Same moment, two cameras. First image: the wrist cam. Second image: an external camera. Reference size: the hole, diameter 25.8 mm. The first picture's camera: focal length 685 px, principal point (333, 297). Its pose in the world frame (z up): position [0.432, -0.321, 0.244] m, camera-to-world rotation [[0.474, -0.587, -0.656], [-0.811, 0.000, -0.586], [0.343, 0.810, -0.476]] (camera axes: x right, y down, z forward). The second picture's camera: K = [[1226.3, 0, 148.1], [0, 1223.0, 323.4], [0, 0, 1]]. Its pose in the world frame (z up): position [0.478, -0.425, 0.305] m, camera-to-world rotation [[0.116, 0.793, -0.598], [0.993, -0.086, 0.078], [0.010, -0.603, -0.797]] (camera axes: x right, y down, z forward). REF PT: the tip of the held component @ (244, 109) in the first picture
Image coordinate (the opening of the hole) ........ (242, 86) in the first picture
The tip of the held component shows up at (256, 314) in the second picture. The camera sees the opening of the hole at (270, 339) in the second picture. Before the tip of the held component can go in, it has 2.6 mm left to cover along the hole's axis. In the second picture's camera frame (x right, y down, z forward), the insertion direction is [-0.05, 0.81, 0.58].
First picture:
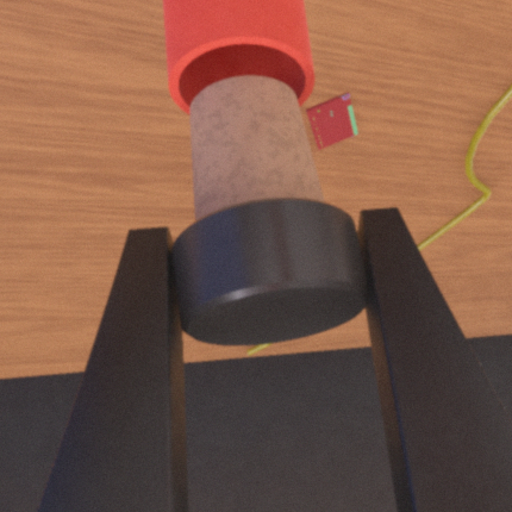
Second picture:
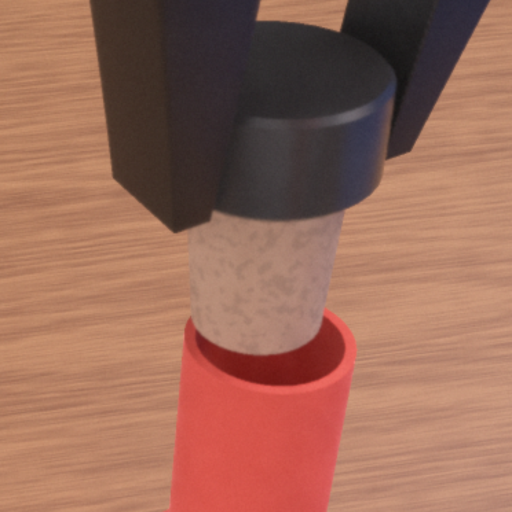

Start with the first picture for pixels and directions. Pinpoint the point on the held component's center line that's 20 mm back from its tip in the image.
(257, 195)

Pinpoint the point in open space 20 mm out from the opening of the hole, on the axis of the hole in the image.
(252, 173)

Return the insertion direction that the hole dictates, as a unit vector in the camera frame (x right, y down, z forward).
[-0.13, -0.94, 0.31]

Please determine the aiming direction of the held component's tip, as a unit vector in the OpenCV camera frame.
[-0.18, -0.94, 0.30]

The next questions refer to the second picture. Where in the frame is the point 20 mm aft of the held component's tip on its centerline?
(264, 215)

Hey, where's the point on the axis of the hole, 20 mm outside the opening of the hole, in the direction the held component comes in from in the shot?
(283, 240)

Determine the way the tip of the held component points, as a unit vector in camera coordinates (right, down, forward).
[-0.01, 0.80, 0.60]

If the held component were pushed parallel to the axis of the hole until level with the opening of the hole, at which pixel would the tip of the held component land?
(254, 326)

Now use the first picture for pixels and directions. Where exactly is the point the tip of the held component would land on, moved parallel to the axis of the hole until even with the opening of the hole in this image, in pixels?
(243, 99)

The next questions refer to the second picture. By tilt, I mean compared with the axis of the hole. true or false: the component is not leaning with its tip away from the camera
false

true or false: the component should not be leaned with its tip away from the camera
true

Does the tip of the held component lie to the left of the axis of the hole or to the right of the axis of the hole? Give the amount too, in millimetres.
3.0 mm left

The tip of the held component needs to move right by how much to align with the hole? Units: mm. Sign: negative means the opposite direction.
3.0

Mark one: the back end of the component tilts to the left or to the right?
left

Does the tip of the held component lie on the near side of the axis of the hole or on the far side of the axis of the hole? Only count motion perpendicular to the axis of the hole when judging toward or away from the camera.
Far side

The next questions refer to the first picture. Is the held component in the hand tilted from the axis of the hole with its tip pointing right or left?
Left

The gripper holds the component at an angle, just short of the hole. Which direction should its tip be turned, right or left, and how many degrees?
Right, 3 degrees
